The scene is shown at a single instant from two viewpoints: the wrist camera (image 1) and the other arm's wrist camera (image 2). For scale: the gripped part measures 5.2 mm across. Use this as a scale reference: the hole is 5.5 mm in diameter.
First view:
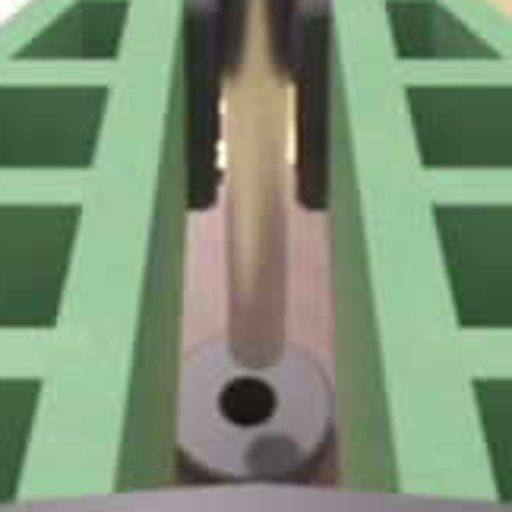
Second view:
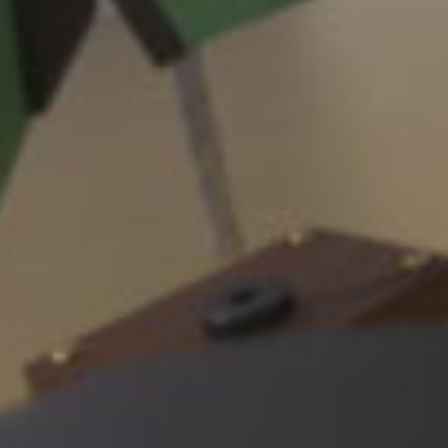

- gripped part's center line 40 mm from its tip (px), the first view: (257, 39)
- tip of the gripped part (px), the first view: (257, 345)
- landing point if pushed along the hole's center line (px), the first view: (257, 390)
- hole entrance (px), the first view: (247, 401)

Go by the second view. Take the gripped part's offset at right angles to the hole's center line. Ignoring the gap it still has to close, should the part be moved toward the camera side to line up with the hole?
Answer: Yes

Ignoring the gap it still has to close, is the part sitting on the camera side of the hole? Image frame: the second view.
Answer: No
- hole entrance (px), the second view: (244, 296)
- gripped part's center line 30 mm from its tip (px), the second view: (189, 80)
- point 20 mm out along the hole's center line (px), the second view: (218, 181)
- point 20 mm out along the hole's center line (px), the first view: (246, 271)
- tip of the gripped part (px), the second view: (229, 254)
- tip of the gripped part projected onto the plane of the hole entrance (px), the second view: (239, 295)
